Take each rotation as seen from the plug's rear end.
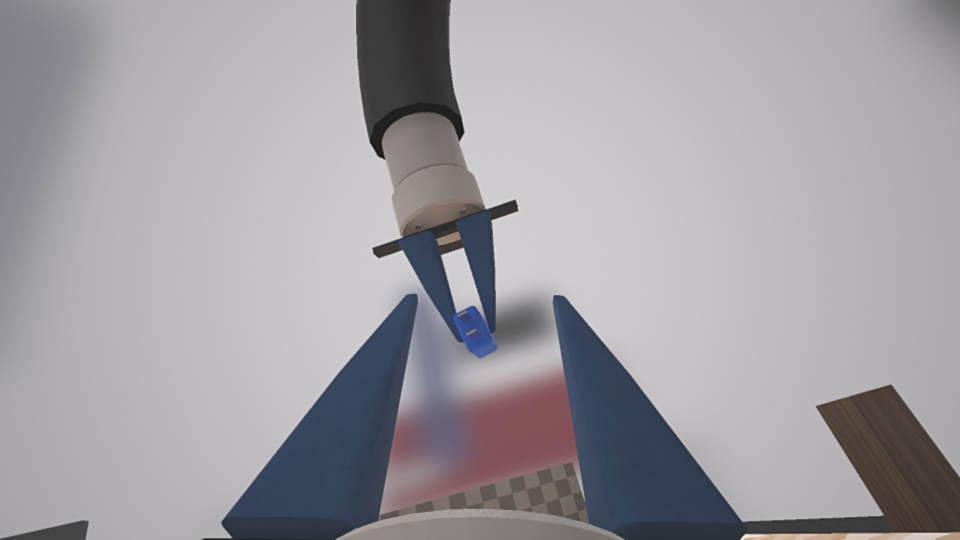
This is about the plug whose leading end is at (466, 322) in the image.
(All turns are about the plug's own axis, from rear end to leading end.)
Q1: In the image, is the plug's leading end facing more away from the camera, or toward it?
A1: Toward
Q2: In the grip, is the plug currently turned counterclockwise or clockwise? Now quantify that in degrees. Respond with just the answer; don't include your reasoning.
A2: 9.9° clockwise
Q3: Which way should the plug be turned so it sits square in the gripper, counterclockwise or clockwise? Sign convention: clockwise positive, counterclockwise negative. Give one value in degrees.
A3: -9.9
